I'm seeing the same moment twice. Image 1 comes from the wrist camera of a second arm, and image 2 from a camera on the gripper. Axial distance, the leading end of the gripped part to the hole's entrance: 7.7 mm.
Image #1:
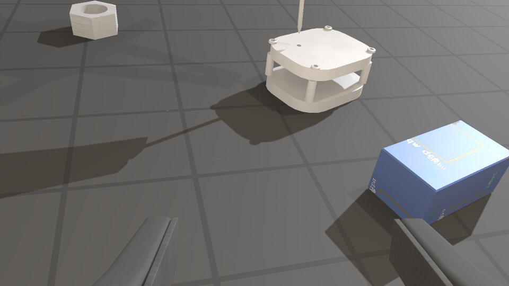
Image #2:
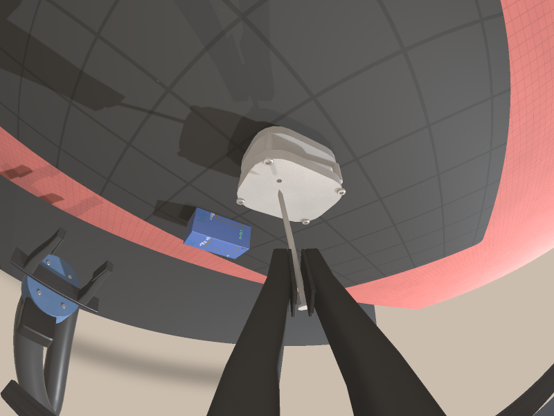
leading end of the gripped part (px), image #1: x=298, y=33
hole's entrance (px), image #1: x=298, y=45
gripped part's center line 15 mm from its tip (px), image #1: x=301, y=8
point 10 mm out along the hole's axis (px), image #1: x=301, y=30
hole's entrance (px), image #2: x=279, y=180
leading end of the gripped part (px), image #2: x=279, y=189
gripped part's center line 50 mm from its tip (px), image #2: x=297, y=271
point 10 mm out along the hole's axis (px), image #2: x=279, y=194
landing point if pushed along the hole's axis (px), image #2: x=279, y=179
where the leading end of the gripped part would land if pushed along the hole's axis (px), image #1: x=297, y=44

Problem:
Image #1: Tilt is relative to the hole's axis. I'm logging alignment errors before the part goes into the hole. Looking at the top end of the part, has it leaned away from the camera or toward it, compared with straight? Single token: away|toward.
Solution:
away

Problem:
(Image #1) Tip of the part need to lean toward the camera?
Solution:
No

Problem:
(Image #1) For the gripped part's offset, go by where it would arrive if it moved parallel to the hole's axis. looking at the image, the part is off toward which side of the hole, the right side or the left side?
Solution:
the left side

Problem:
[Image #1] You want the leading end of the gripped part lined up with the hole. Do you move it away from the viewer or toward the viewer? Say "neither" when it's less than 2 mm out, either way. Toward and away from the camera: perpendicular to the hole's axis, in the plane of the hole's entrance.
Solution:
neither

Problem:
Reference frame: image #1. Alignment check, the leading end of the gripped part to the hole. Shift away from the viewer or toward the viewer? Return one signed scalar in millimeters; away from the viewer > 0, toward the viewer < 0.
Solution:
0

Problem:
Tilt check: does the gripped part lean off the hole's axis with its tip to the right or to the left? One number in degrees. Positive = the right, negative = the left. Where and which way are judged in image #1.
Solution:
4

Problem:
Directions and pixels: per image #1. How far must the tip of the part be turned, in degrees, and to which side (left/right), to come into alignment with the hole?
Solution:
4 degrees, left
